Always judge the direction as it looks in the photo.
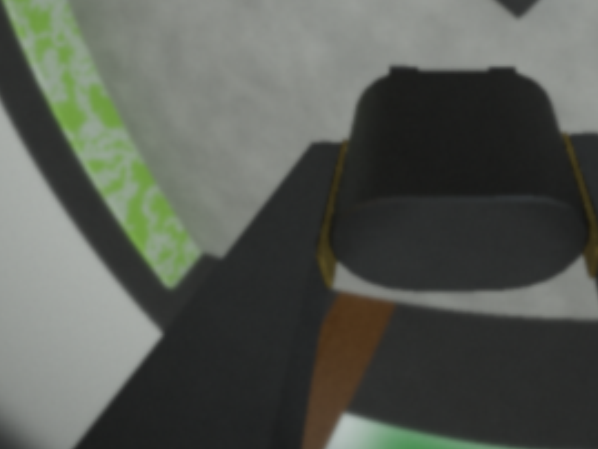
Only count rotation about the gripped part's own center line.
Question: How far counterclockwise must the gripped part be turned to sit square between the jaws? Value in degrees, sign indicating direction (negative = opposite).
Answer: 2.7
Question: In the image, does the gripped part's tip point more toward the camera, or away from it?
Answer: Away
